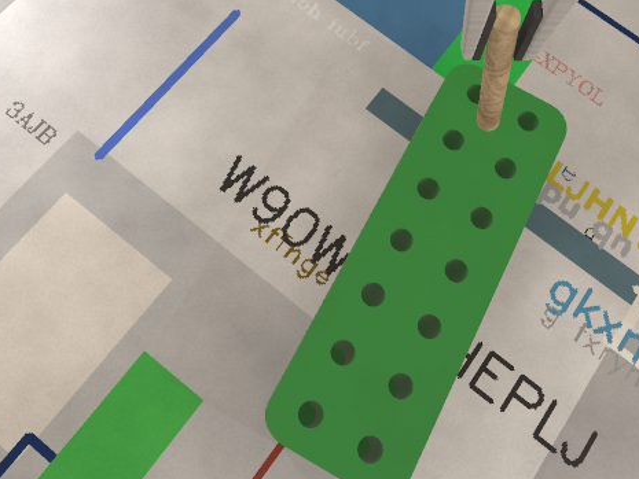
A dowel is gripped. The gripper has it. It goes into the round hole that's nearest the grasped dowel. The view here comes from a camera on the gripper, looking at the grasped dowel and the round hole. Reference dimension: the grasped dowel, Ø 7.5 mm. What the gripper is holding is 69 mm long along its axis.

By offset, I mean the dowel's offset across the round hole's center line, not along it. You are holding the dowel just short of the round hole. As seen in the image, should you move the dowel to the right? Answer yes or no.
No

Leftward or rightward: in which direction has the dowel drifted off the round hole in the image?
Rightward

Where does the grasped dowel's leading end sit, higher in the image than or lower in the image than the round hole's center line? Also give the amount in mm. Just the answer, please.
6.4 mm lower

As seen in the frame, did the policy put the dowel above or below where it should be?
Below

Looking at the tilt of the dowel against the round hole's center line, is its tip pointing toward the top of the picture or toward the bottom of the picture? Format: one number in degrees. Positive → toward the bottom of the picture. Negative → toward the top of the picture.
1

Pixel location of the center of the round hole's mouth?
[453, 139]

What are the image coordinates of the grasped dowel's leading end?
[488, 120]

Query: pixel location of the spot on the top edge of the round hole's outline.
[452, 129]

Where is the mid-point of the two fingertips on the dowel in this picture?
[496, 53]

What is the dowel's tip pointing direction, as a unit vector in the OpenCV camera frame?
[0.12, 0.37, 0.92]

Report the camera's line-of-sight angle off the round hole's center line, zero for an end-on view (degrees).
24

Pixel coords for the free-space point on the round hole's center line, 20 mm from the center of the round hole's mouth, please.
[467, 121]

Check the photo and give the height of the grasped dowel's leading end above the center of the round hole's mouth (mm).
37.6

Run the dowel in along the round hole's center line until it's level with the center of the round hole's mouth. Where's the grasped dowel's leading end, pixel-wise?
[459, 156]
